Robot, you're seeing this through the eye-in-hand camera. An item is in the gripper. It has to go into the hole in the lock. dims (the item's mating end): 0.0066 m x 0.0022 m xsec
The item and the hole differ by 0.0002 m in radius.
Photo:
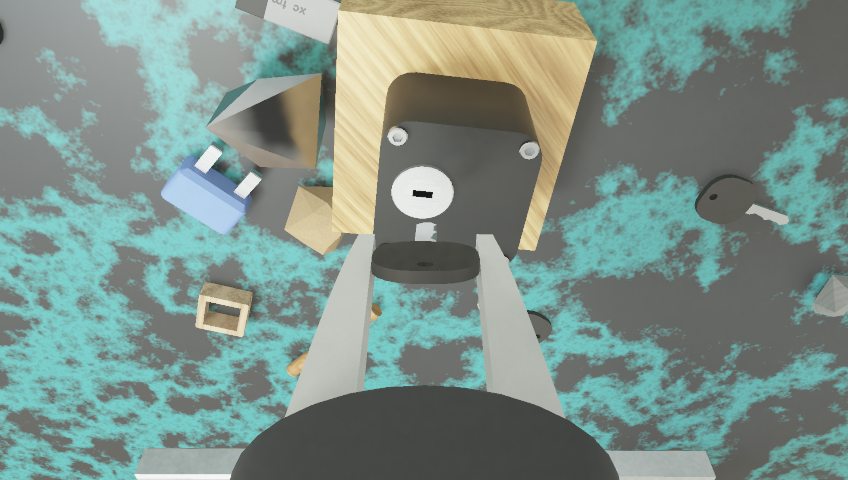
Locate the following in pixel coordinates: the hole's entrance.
(422, 194)

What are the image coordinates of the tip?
(427, 225)

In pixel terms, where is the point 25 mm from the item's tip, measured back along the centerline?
(426, 246)

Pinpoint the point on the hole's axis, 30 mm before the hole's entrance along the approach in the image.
(422, 248)

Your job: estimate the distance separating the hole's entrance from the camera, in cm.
21.4 cm

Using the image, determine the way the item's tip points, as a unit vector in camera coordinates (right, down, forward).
[0.02, -0.25, 0.97]

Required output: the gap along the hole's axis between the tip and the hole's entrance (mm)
21.3

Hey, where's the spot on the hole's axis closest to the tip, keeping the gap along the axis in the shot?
(422, 231)

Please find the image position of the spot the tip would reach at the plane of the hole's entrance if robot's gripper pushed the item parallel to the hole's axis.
(427, 188)

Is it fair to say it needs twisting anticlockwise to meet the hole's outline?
No

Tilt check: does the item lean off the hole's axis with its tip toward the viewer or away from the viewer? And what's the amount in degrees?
24 deg away

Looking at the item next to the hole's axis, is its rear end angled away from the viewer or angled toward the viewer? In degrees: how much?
24 deg toward

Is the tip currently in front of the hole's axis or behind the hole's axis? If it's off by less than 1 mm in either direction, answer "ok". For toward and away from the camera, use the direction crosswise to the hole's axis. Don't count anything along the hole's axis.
In front

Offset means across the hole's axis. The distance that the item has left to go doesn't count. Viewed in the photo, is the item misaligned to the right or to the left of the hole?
Right

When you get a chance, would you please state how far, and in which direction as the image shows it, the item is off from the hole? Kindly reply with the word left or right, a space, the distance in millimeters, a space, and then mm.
right 1.6 mm
